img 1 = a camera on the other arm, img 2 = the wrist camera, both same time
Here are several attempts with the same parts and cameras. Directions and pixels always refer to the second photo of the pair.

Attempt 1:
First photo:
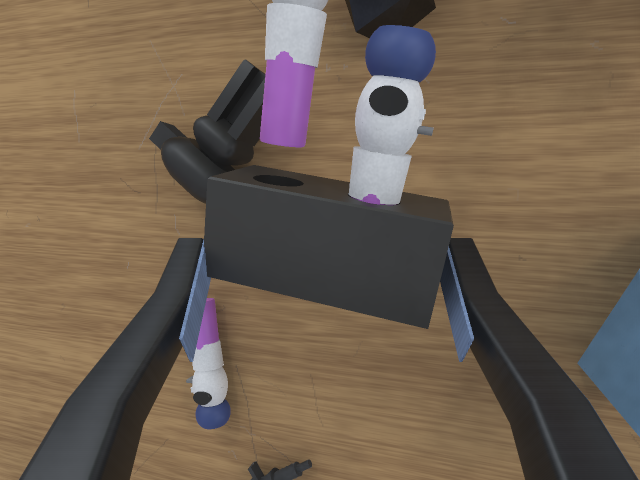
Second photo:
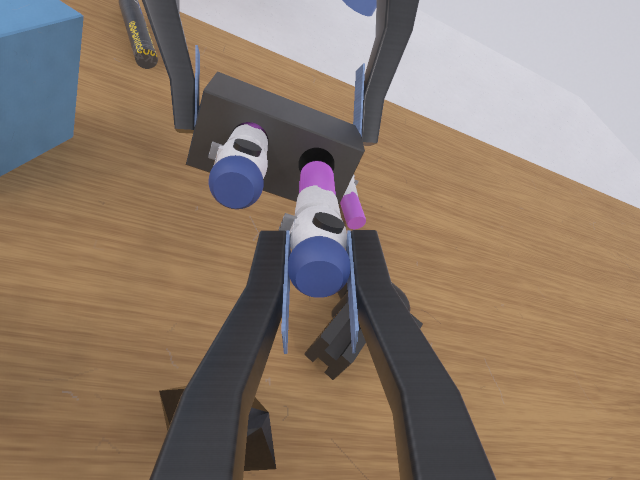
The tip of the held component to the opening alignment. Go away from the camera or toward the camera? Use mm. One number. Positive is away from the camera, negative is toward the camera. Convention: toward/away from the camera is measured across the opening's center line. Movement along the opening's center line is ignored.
0.0
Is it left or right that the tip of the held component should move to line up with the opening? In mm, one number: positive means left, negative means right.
0.0
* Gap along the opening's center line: 10.1 mm

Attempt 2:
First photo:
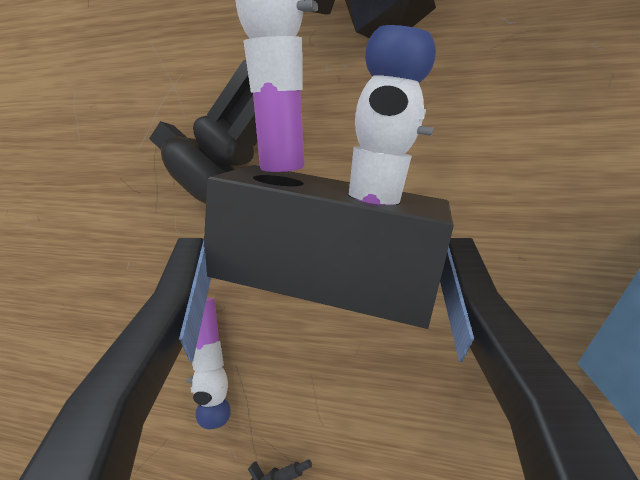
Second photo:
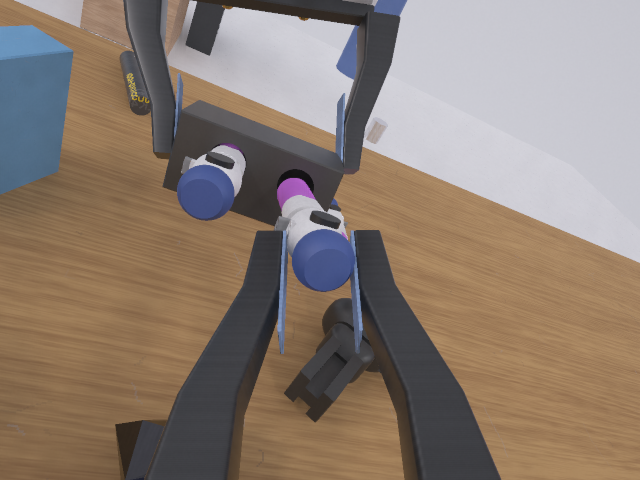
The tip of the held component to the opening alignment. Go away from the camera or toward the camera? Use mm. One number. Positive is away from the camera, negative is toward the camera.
-1.4
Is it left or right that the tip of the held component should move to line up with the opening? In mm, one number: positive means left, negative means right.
-0.6
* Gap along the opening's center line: 3.4 mm

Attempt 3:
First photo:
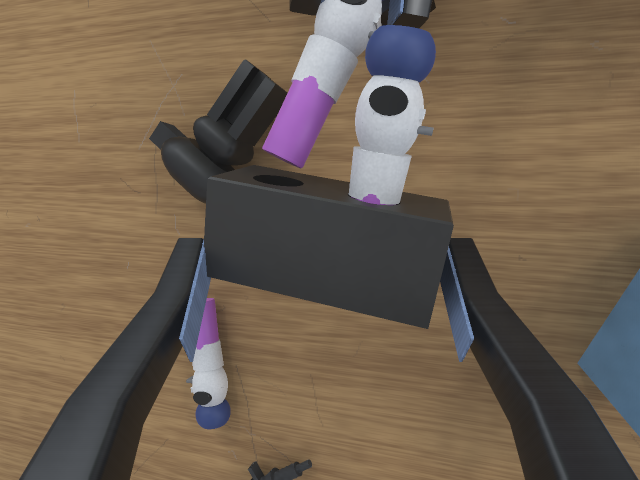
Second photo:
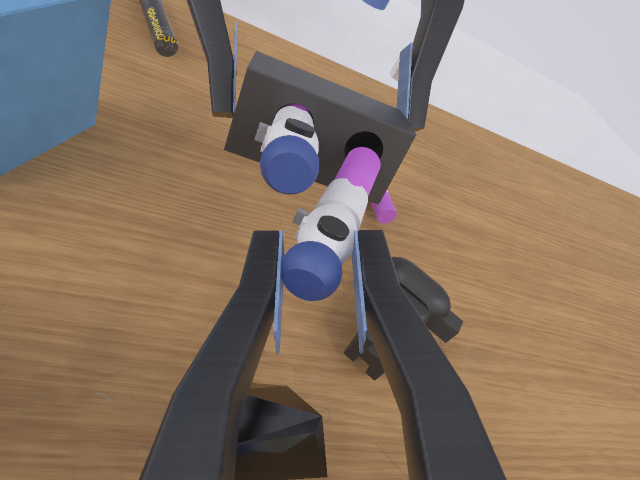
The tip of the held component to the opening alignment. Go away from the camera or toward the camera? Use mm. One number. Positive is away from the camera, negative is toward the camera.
-1.9
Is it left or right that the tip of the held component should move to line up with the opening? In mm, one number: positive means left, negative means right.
-1.1
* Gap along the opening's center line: 5.7 mm

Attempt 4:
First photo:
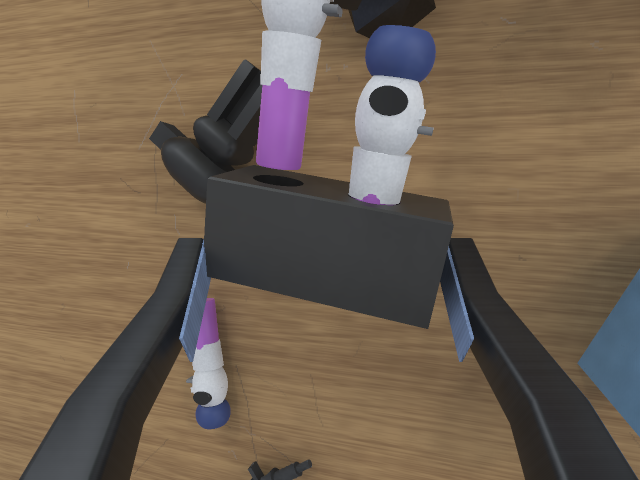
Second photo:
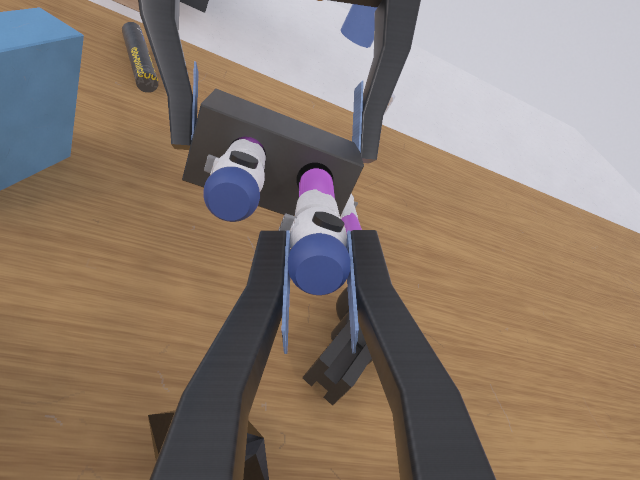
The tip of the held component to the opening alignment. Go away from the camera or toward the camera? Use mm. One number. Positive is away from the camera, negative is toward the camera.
+0.2
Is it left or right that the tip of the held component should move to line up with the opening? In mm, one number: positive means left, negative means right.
+0.5
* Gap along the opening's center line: 4.1 mm
